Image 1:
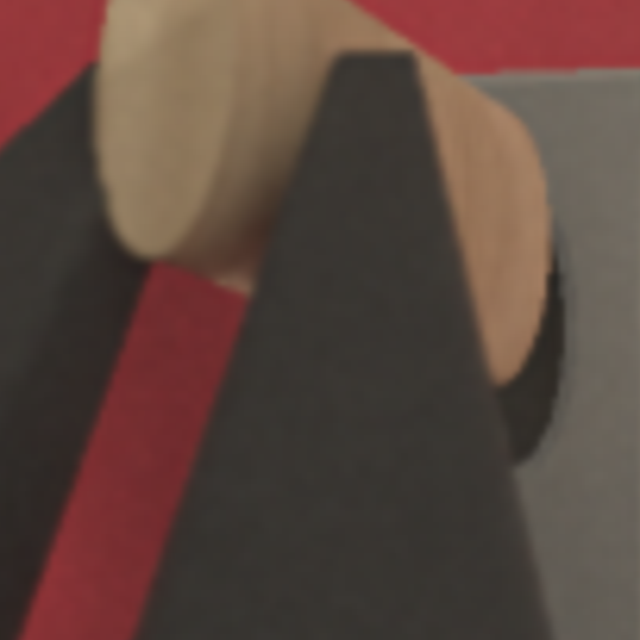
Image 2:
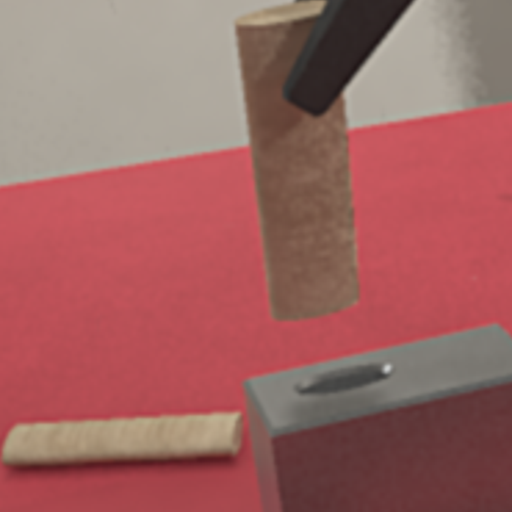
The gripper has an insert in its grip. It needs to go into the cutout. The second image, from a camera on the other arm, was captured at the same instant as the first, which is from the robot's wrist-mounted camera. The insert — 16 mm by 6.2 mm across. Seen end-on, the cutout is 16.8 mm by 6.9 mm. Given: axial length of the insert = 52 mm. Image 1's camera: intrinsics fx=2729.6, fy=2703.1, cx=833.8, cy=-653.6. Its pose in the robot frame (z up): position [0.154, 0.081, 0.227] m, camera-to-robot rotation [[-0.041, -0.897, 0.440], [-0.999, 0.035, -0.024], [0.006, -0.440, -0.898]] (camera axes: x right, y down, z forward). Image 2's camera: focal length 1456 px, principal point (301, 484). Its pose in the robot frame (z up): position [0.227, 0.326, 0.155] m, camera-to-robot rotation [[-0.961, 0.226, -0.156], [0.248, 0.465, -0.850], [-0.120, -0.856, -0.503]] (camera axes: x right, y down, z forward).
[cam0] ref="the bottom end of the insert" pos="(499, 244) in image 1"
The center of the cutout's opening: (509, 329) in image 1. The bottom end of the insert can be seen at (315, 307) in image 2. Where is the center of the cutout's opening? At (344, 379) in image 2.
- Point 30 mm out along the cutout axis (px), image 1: (454, 267)
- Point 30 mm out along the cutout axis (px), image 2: (325, 218)
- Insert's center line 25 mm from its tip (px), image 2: (302, 177)
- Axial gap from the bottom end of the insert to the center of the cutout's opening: 14.4 mm
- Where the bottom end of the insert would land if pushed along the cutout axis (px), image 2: (325, 381)
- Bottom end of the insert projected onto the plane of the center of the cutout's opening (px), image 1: (522, 275)
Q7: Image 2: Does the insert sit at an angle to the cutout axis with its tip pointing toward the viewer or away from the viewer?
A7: Away
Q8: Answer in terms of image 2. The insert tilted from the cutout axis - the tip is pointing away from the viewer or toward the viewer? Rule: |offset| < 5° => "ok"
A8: Away
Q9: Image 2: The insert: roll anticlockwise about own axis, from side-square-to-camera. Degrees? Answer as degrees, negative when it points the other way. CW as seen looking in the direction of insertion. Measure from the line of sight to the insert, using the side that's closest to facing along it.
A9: 12.7
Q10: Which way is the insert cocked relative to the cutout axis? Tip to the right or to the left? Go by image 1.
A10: Right
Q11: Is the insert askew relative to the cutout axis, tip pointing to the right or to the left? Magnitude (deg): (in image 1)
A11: Right, 10.1°
